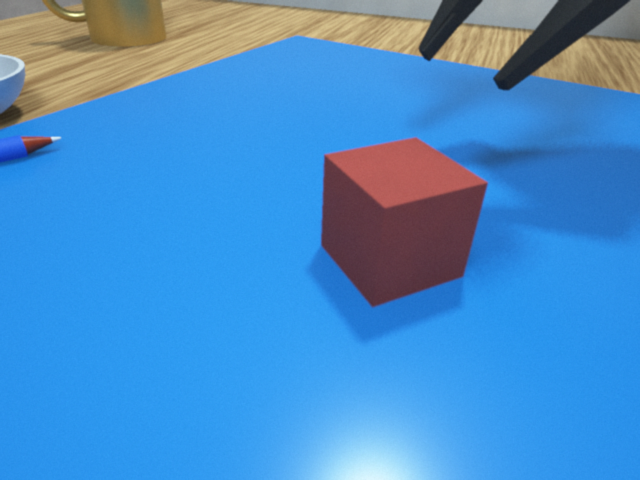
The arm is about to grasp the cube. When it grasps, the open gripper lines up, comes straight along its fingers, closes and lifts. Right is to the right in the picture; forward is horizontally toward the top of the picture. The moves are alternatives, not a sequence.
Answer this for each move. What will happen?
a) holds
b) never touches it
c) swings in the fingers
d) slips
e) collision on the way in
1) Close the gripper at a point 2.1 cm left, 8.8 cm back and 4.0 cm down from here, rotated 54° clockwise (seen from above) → d
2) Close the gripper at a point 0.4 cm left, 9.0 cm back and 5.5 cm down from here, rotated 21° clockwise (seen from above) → e
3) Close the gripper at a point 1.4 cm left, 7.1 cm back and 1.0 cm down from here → b
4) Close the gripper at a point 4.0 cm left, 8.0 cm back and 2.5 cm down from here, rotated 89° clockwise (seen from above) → a
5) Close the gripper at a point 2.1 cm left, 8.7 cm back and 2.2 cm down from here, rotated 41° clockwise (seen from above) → d
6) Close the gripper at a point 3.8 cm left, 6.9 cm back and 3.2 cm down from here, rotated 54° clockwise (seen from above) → e
